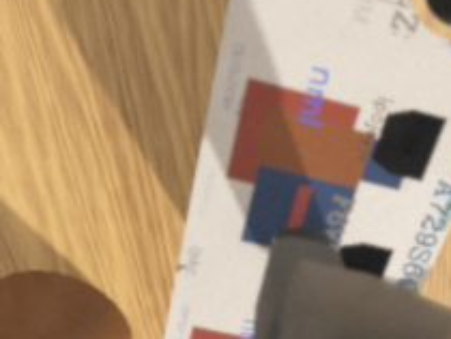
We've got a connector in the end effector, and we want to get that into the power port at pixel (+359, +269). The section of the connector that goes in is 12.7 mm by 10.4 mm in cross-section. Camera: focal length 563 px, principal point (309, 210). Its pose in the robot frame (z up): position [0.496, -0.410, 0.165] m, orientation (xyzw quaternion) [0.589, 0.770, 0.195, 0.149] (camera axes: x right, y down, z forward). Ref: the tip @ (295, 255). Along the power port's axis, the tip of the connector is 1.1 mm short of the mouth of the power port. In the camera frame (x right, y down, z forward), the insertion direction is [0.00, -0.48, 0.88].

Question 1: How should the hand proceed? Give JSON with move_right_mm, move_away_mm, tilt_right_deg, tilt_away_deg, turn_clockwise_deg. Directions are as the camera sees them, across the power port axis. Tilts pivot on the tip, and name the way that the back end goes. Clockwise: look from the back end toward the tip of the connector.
{"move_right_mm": 12.9, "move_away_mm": 5.0, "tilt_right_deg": -3, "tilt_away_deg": 8, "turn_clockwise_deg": 0}
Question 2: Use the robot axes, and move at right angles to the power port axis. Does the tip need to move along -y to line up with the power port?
no
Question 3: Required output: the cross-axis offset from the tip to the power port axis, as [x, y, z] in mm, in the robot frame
[0.6, 13.8, 0.0]
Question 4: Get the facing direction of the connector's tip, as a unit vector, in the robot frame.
[0.16, -0.01, -0.99]
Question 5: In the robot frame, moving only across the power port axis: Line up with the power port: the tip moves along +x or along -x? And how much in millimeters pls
0.6 mm +x
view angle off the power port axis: 35°
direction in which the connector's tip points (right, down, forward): [-0.05, -0.34, 0.94]
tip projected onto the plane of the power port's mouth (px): (295, 252)
